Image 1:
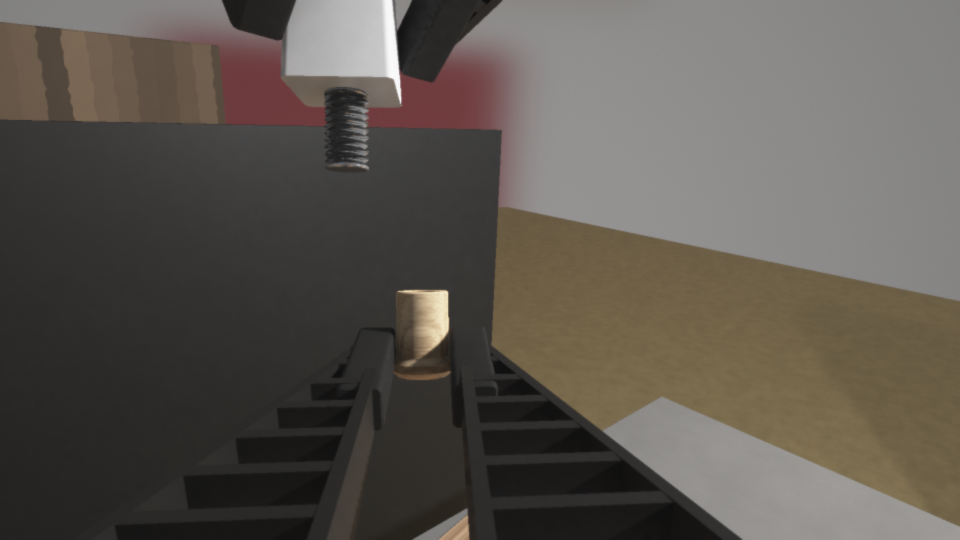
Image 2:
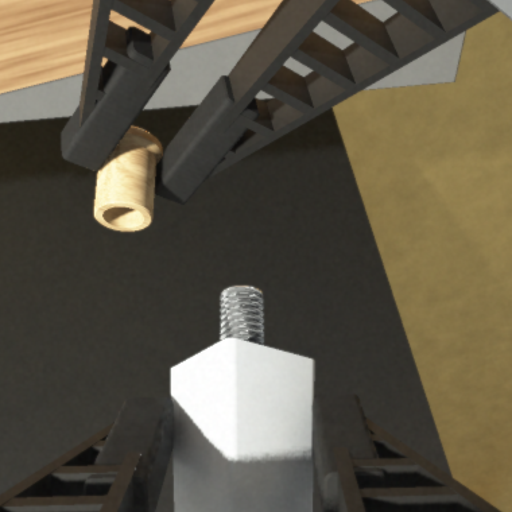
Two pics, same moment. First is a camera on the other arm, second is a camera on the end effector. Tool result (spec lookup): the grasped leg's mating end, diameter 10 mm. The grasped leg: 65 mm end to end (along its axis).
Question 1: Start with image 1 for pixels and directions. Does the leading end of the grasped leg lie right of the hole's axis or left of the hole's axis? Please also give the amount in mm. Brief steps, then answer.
Leading end at (347, 169), hole at (422, 291)
Gap along the axis ≈ 29.4 mm
Pushed straight in, it lands at (348, 298)
Its miss has a component of 72.4 px left
Scale that way ≈ 3.94 px/mm
Offset = 72.4 / 3.94 = 18.4 mm
So: left, 18.4 mm
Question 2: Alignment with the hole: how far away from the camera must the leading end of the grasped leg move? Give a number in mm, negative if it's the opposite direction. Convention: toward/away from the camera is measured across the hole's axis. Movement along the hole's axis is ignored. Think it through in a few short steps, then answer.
Image 1: leading end at (347, 169), hole at (422, 291)
Image 2: leading end at (242, 294), hole at (123, 217)
Let g be the gap along the axis, d the offset away from image 1's camera, and s the offset to the right in image 1
s ≈ -18.4 mm
In image 1 it looks 27.8 mm out along the axis: 1.0 g + 0.05 d = 27.8
In image 2 it looks 14.4 mm out along the axis: 0.86 g + 0.48 d - 0.18 s = 14.4
Solving: g = 29.3 mm, d = -29.3 mm
So: 29.3
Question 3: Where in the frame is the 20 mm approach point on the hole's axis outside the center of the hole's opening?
(421, 221)
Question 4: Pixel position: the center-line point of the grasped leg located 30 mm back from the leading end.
(345, 36)
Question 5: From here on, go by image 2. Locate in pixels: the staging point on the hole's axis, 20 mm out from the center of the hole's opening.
(117, 286)
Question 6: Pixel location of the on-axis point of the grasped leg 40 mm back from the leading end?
(243, 470)
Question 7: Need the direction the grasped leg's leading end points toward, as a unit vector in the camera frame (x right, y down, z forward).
[-0.04, -0.91, 0.42]
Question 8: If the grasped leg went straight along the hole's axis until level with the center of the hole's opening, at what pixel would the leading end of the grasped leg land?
(242, 185)
